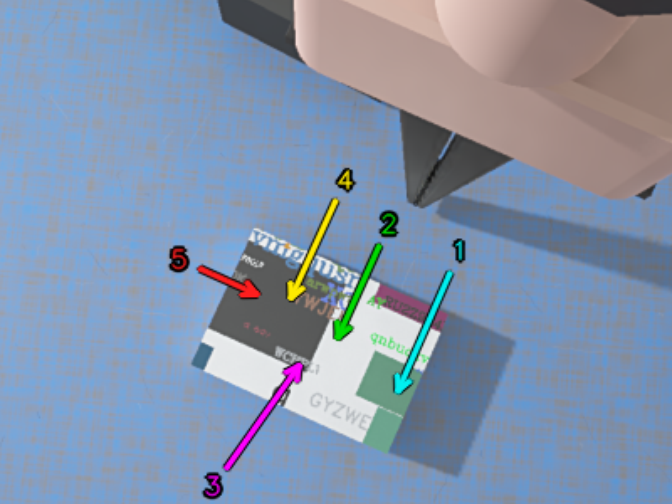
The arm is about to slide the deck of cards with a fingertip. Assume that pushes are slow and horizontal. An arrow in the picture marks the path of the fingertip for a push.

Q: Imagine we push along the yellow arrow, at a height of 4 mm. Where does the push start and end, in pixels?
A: From (335, 201) to (291, 297)

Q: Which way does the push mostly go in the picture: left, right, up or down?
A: down

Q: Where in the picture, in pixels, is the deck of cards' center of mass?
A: (319, 340)

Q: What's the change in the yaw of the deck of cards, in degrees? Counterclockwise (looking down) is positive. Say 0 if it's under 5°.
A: 17
